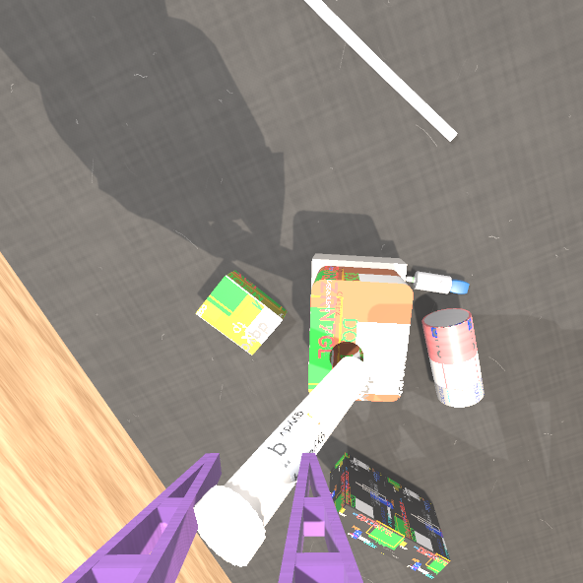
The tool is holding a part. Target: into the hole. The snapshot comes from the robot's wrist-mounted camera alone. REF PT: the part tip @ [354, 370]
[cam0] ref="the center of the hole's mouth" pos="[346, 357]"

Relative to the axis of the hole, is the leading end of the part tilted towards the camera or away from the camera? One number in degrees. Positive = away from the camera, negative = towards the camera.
-6
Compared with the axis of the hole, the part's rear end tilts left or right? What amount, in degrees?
28° left
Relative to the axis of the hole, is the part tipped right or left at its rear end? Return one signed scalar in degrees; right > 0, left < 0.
-28
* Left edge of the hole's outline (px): [329, 358]
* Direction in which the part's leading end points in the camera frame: [0.44, -0.35, 0.83]
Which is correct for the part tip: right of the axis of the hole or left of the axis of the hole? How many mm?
3.8 mm right
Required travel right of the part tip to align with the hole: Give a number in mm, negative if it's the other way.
-3.8
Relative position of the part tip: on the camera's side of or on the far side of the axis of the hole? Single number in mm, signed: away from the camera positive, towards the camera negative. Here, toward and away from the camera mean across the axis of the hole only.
4.9
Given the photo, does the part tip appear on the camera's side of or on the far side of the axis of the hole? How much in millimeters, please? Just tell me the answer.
4.9 mm to the far side
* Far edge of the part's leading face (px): [355, 383]
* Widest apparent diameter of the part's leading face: 31 px
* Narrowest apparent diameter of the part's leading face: 23 px
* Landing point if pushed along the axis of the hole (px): [354, 365]
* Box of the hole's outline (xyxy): [329, 341, 363, 373]
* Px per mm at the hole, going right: 1.9
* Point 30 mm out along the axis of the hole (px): [347, 387]
